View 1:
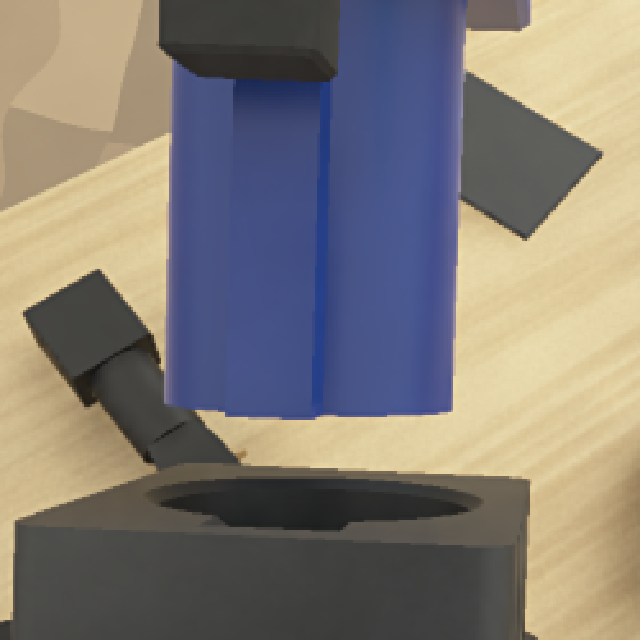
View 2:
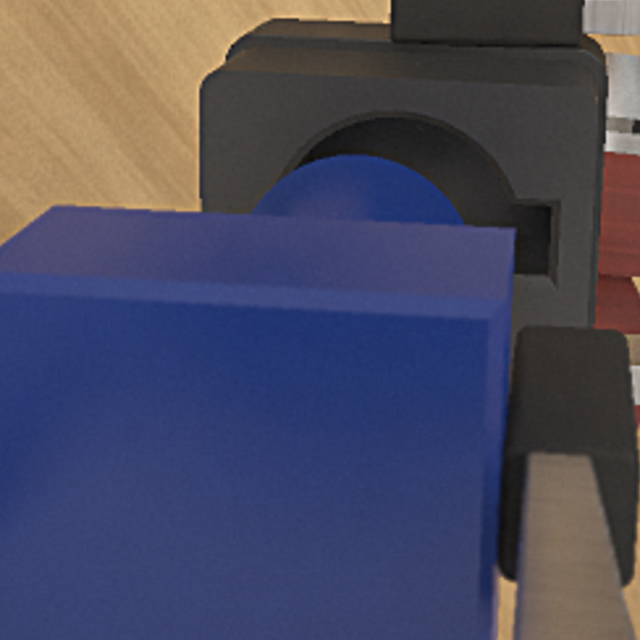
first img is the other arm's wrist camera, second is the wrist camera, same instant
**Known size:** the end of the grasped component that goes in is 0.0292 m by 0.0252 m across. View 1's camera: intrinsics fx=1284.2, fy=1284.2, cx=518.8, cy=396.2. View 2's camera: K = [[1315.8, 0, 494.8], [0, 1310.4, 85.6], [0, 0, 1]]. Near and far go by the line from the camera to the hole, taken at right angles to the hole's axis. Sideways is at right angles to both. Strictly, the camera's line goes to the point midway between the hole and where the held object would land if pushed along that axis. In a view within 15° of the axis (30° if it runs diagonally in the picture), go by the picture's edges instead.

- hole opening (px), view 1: (317, 496)
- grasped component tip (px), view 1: (310, 405)
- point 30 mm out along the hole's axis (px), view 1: (328, 148)
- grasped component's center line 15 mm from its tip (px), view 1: (315, 235)
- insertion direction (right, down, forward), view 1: [-0.04, 1.00, 0.05]
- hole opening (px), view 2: (394, 235)
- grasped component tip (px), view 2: (357, 268)
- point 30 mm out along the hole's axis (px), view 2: (349, 338)
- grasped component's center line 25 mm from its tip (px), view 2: (313, 363)
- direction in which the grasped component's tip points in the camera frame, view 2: [0.05, -0.20, 0.98]
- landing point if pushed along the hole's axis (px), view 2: (368, 245)
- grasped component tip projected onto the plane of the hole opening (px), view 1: (308, 491)
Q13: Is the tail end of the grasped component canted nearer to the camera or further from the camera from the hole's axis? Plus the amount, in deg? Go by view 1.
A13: 0°
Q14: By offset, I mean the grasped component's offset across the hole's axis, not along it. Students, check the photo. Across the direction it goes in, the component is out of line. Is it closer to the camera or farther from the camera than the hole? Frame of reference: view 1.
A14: Farther
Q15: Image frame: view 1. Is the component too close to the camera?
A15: No.
